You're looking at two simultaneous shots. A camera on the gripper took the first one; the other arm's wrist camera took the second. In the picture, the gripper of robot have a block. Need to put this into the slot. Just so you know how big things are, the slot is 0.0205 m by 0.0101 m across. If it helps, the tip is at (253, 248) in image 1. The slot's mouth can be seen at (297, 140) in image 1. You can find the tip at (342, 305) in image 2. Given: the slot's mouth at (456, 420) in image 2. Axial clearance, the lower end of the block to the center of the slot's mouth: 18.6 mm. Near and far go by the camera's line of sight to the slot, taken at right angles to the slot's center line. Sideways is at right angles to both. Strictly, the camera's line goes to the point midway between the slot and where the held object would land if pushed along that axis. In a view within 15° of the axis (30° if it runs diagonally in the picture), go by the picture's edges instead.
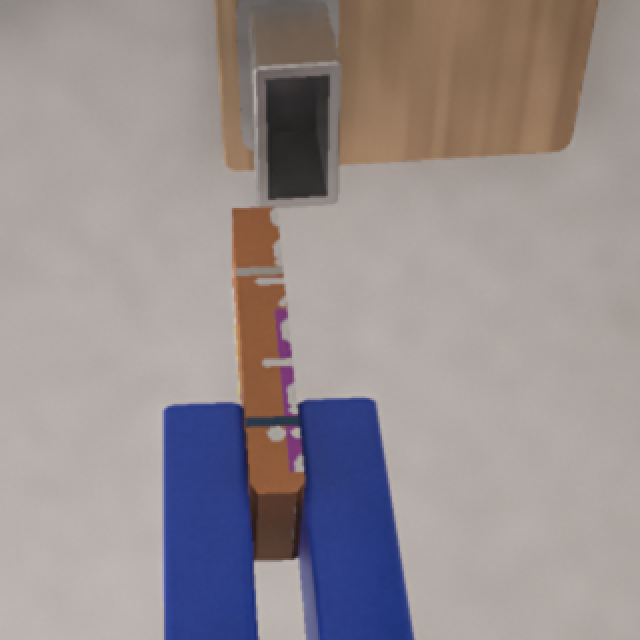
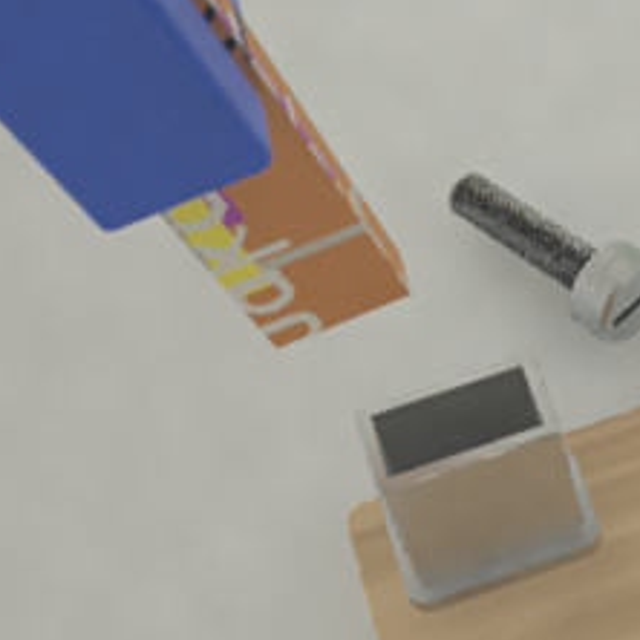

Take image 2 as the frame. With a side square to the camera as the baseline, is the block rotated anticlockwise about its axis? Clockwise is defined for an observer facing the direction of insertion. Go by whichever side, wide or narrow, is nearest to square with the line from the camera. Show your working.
Across its tip, its midline runs from (284, 329) to (401, 281)
Square to the camera, that would run from (290, 343) to (394, 268)
So it's rolled about 18° clockwise
=> no

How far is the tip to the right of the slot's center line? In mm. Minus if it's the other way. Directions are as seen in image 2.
-7.9

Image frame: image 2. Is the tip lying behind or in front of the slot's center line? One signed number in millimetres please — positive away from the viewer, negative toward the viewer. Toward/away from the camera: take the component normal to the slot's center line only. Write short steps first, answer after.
Image 2: tip at (342, 305), slot at (456, 420)
Image 1: tip at (253, 248), slot at (297, 140)
Let g be the gap along the axis, d the offset away from image 2's camera, and s the offset to the right in image 2
s ≈ -7.9 mm
In image 2 it looks 17.5 mm out along the axis: 0.58 g + 0.82 d + 0.03 s = 17.5
In image 1 it looks -9.3 mm across the axis (right is positive): -1.0 d + 0.09 s = -9.3
Solving: g = 18.4 mm, d = 8.6 mm
=> 8.6

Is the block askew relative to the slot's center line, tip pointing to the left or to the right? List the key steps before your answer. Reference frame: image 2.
Tip at (342, 305)
20 mm back along its center line: (267, 206)
If it were straight, that would be at (296, 194)
The difference has a component of 32.1 px to the left
At about 9.44 px/mm, that's 32.1 / 9.44 = 3.4 mm
Its rear end leans asin(3.4 / 20) = 10° that way, so its tip points to the right
=> right
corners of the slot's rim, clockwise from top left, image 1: (265, 79), (329, 74), (327, 196), (268, 199)
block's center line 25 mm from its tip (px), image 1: (262, 364)
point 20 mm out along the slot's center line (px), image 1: (306, 200)
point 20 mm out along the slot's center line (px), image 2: (424, 327)
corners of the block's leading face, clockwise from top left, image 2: (281, 314), (397, 266), (405, 296), (287, 344)
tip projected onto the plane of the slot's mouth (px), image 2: (378, 391)
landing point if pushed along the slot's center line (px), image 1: (249, 190)

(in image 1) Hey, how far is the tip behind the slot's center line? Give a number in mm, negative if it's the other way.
7.7
